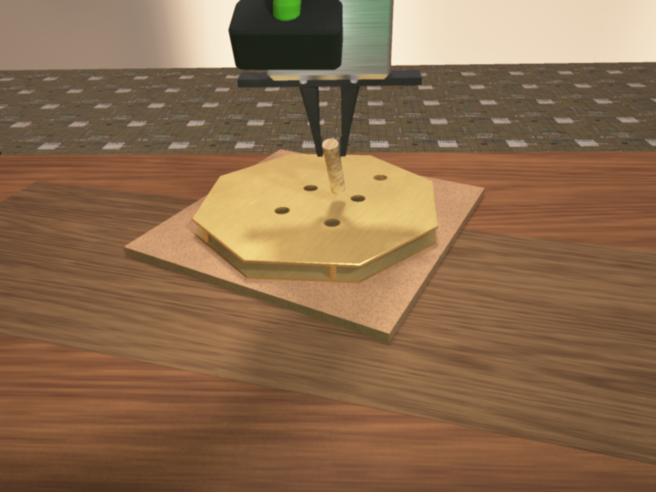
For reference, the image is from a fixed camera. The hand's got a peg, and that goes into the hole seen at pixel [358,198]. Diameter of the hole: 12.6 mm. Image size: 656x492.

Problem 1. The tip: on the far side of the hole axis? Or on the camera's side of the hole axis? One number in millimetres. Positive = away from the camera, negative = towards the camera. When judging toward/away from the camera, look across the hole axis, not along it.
-5.0
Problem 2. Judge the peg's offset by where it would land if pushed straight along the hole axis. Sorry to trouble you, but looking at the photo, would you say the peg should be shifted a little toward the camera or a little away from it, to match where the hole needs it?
away
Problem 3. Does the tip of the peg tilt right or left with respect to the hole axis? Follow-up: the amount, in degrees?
right, 6°
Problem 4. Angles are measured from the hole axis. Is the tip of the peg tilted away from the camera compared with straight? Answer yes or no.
yes
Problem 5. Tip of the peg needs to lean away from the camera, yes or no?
No
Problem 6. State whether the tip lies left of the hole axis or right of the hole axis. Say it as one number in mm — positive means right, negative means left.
-16.1
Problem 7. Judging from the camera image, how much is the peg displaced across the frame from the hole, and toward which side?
16.1 mm toward the left
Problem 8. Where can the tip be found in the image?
(338, 189)
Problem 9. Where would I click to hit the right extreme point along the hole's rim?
(365, 198)
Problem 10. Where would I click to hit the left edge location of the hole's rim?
(350, 198)
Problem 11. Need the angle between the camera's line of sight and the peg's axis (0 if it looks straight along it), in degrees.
45°
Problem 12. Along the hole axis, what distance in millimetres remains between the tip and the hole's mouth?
11.0 mm
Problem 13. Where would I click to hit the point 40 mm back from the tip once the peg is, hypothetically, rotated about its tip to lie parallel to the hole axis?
(337, 142)
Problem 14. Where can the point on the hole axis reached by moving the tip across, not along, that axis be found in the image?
(358, 186)
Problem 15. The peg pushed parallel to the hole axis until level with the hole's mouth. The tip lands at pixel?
(338, 201)
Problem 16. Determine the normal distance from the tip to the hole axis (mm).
16.9 mm
